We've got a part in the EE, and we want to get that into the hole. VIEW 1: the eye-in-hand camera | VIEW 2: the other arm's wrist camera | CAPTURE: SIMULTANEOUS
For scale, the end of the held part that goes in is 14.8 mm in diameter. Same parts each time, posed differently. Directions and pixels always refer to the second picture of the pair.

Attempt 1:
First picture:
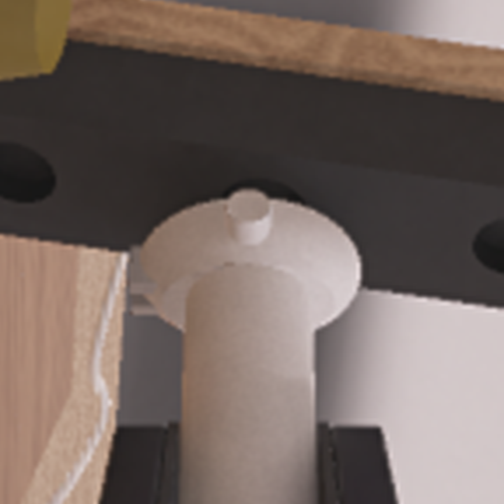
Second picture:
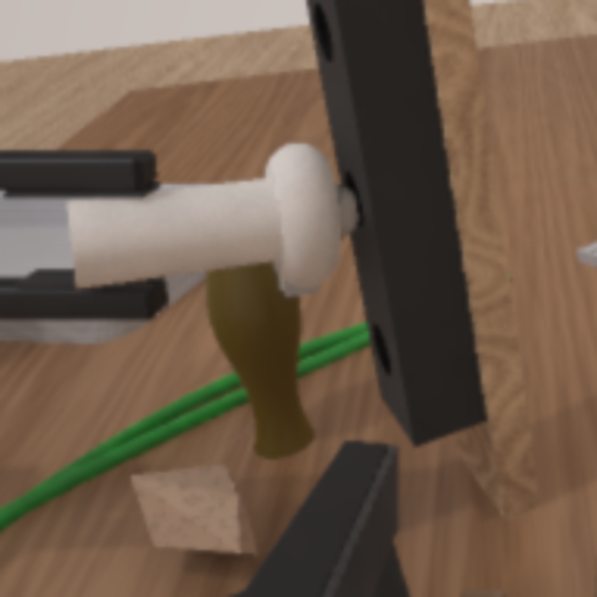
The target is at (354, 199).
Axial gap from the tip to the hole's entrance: 1 mm

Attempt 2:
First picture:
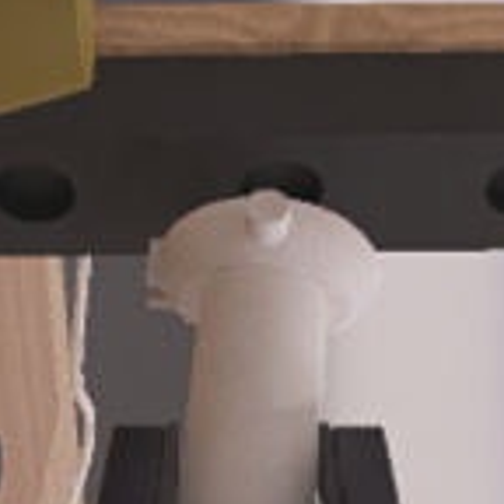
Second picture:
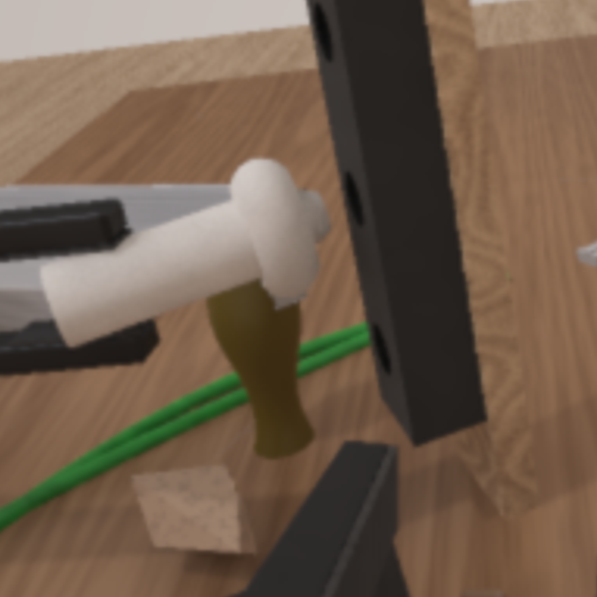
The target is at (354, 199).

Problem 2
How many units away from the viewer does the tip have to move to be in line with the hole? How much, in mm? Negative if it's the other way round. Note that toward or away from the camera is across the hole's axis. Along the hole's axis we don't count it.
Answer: -3
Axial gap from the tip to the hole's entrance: 8 mm

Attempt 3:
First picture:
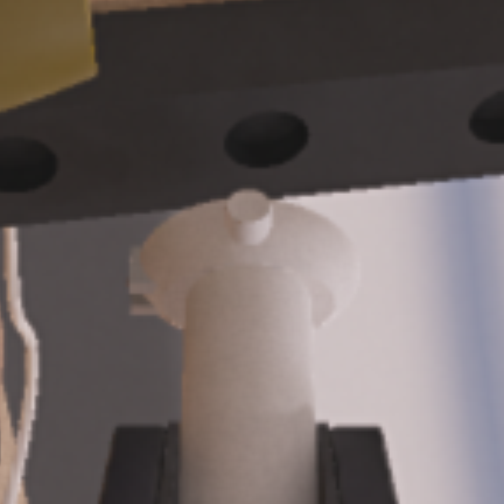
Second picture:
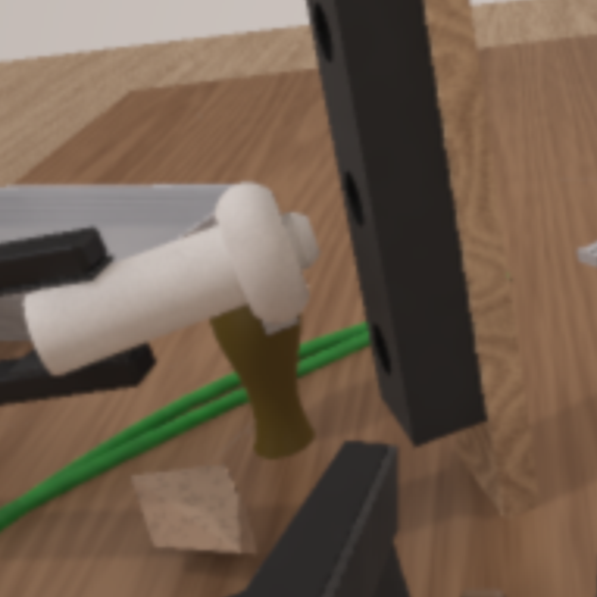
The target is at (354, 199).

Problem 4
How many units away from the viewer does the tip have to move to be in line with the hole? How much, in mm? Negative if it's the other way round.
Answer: 2
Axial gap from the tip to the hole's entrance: 13 mm

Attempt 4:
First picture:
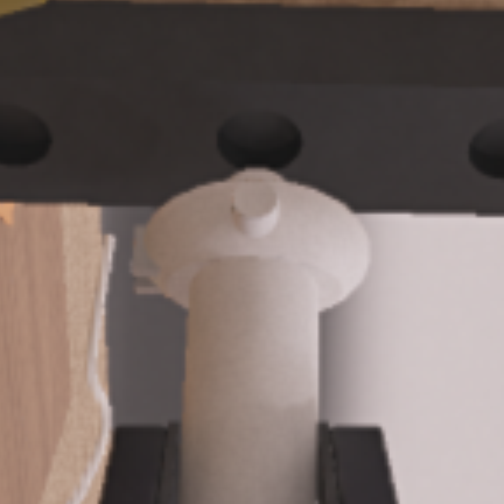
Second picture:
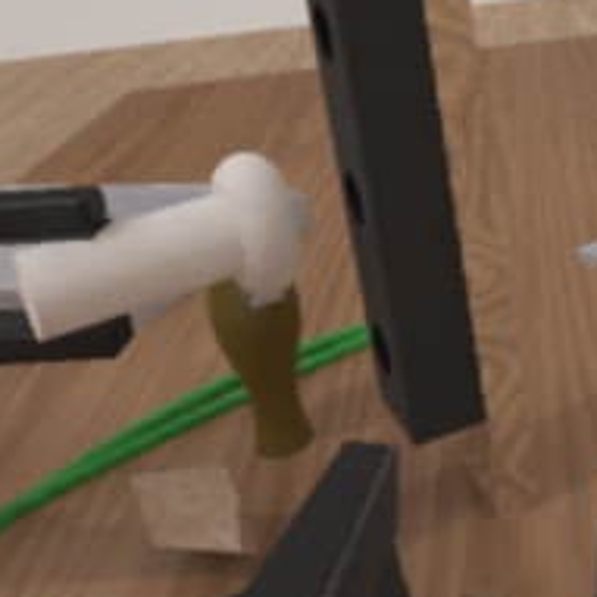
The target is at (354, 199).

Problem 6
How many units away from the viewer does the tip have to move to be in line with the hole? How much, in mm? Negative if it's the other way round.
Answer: -1
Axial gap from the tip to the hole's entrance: 13 mm

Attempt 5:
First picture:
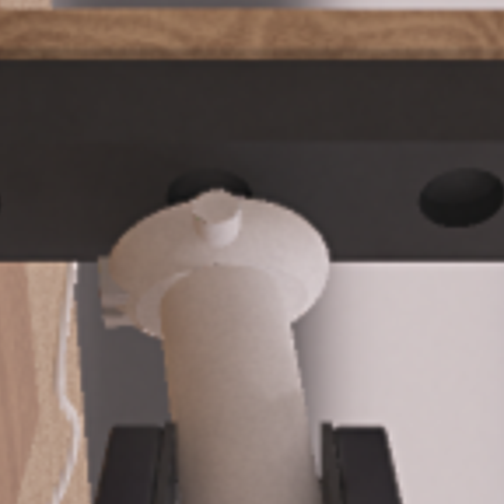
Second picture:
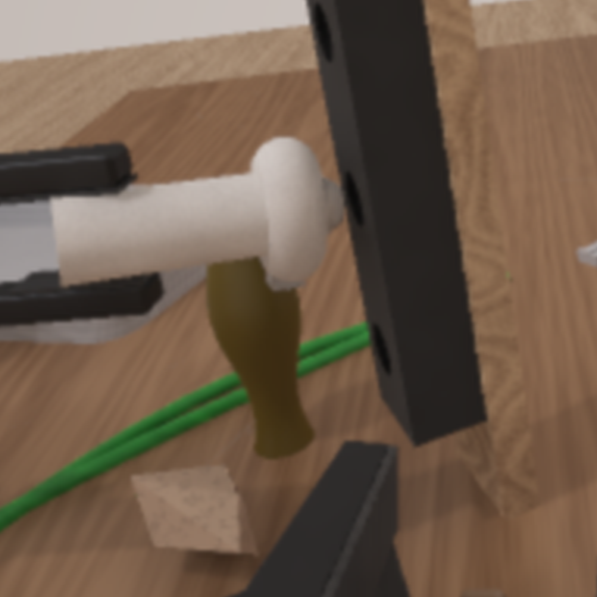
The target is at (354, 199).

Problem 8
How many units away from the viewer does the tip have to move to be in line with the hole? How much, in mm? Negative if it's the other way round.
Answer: 0
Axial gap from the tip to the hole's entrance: 4 mm

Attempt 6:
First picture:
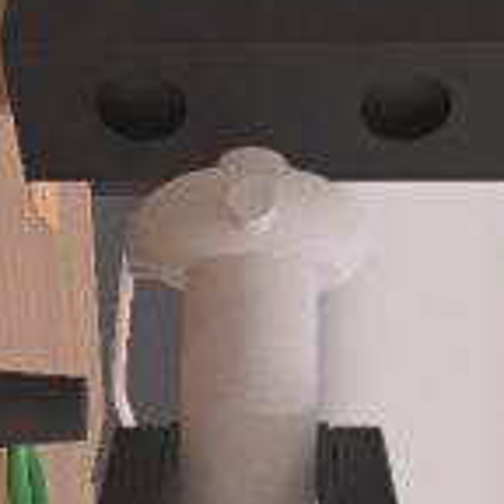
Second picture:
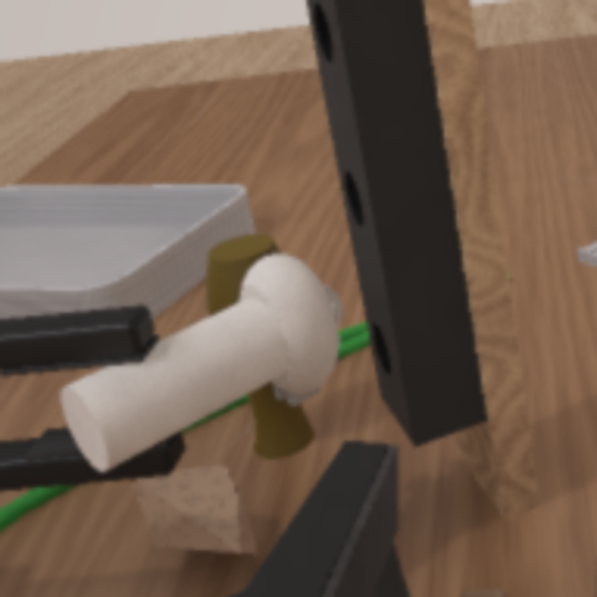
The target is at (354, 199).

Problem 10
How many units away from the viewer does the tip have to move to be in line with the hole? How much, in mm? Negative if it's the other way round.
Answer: -8
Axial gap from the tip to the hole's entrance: 11 mm
